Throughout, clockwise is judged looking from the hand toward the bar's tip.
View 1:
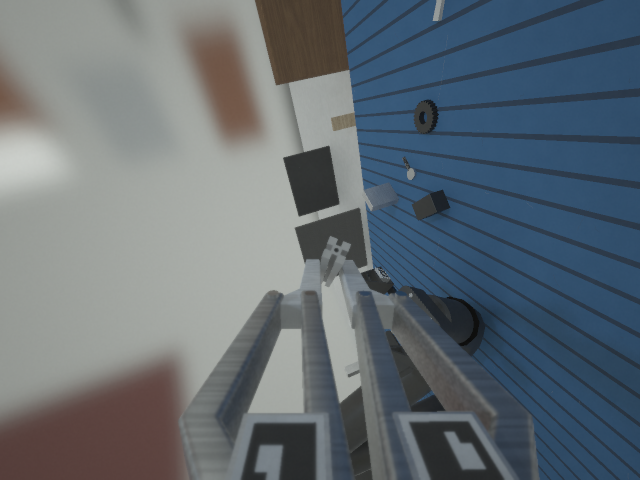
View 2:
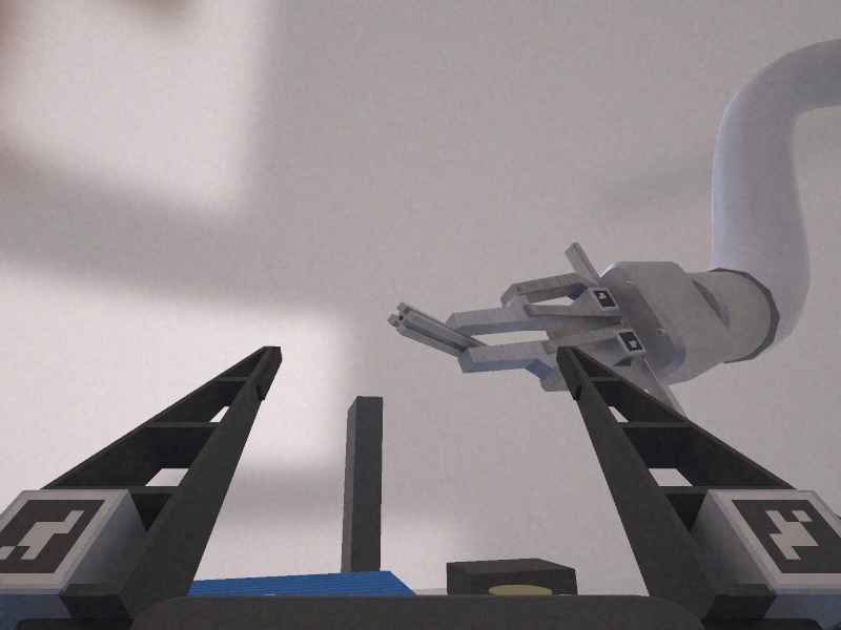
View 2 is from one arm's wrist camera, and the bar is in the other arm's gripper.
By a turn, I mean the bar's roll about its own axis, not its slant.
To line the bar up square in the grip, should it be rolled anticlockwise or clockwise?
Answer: Anticlockwise

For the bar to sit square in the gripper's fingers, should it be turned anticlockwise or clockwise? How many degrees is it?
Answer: Anticlockwise, 22°

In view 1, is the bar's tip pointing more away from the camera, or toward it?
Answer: Away
